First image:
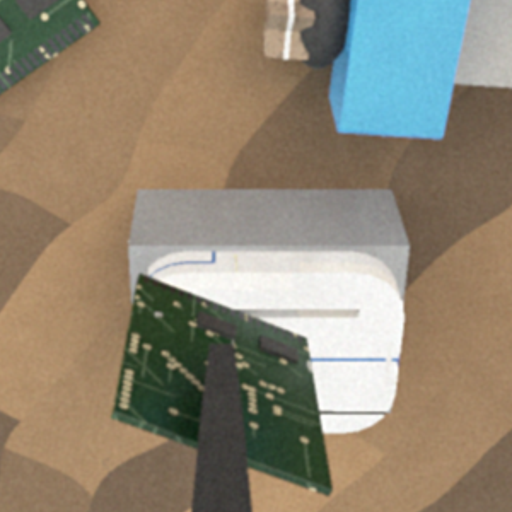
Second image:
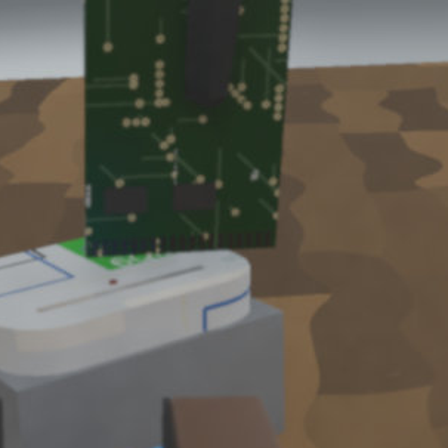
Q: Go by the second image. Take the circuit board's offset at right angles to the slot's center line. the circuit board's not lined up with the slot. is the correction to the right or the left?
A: to the left

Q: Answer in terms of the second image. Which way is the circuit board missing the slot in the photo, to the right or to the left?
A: It's missing it to the right.

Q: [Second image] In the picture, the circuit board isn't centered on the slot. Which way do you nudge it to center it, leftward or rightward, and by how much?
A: Leftward, 12.3 mm

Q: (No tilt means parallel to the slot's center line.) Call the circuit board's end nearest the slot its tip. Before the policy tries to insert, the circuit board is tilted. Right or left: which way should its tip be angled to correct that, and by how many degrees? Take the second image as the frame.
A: Right, 4 degrees

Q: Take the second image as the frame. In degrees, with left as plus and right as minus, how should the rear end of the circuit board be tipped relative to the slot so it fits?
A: +4°

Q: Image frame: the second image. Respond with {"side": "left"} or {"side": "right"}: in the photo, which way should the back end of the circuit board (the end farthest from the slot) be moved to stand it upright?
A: {"side": "left"}

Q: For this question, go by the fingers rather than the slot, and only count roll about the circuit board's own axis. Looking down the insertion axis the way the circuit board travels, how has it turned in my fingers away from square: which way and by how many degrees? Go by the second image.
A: Clockwise, 23 degrees

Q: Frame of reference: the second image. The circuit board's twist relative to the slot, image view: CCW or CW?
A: CW

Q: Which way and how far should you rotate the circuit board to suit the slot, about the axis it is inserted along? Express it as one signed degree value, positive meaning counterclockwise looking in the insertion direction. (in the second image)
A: +23°

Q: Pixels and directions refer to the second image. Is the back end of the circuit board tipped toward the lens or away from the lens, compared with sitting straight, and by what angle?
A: Toward the lens, 6°

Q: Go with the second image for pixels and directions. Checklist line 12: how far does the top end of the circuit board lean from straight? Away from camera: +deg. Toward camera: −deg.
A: -6°
